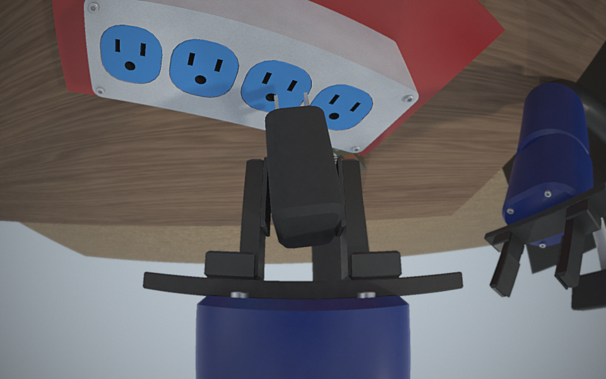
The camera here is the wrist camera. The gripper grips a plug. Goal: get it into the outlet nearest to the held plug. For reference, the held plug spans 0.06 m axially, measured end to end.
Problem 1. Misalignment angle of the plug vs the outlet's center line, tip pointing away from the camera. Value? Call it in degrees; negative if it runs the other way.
1
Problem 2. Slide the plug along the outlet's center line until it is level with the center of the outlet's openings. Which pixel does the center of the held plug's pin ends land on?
[291, 88]
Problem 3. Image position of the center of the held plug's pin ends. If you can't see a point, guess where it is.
[291, 106]
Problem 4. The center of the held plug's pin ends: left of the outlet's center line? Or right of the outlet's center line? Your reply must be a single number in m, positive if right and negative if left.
0.007
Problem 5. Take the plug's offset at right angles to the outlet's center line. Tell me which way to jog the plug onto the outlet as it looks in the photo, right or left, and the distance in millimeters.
Left, 7 millimeters
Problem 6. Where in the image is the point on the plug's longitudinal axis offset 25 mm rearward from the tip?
[297, 151]
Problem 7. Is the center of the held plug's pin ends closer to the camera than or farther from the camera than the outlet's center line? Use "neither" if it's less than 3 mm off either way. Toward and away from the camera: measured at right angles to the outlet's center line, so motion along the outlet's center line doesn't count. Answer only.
neither
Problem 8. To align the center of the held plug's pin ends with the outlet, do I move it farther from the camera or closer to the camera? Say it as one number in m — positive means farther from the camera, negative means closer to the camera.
0.000
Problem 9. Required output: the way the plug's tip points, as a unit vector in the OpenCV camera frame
[-0.12, -0.88, 0.46]
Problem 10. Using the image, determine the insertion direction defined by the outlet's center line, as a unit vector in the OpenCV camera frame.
[-0.03, -0.89, 0.46]
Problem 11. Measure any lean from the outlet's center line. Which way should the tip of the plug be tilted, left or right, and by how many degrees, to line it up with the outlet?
Right, 5 degrees
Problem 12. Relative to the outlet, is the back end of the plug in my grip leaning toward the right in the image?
Yes
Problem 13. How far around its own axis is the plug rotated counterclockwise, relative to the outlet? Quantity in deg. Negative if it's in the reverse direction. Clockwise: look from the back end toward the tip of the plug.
25
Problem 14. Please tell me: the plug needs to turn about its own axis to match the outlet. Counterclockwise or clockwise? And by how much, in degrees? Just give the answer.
25° clockwise
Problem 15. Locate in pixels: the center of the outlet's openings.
[275, 89]
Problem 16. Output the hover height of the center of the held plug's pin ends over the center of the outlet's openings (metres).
0.012
